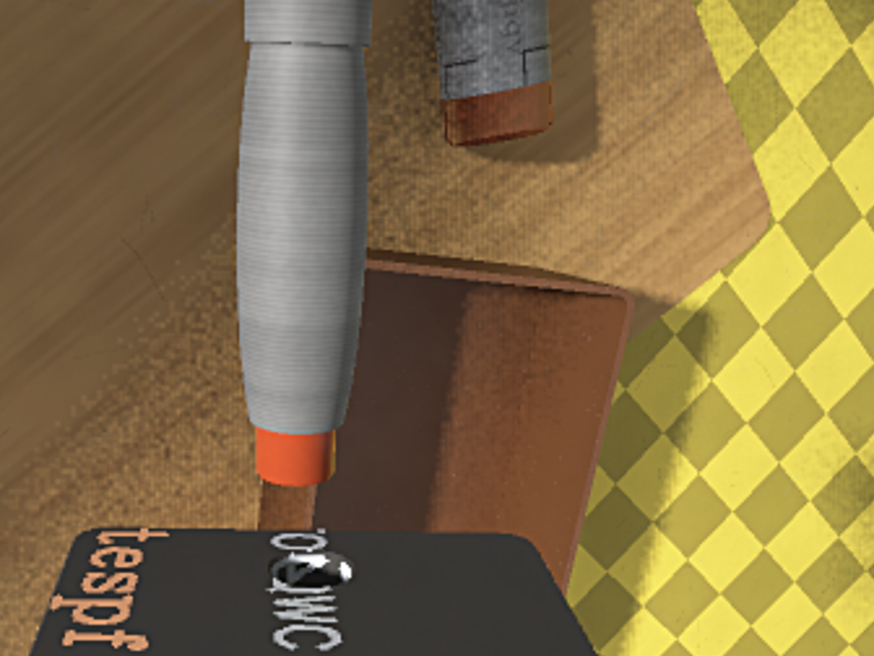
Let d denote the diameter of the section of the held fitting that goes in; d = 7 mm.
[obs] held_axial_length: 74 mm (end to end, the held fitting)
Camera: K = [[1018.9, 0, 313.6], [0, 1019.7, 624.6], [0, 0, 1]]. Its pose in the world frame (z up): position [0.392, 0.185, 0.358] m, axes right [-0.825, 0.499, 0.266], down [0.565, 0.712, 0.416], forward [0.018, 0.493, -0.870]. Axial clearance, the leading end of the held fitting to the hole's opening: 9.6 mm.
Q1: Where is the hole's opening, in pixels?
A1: [311, 568]

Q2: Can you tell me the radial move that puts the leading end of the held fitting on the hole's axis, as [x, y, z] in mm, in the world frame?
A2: [-1.5, 1.0, 0.2]

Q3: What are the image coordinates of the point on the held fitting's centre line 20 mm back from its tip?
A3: [301, 237]

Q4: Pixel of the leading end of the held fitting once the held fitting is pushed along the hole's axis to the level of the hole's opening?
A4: [292, 568]

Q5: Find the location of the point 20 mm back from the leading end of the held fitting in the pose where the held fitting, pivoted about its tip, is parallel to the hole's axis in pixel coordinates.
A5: [301, 237]

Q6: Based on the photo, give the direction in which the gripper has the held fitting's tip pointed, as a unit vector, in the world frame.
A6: [0.53, 0.84, -0.07]

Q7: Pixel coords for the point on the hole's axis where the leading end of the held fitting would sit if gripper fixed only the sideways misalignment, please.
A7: [315, 472]

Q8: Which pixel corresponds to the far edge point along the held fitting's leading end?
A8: [295, 459]

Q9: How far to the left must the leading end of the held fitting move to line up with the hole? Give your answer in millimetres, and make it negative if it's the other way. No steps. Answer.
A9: -1.8

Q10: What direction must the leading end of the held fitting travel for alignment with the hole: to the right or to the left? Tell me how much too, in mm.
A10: 1.8 mm right

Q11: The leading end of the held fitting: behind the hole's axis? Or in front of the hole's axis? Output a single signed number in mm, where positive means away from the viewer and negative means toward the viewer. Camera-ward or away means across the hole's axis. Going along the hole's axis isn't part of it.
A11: -0.3
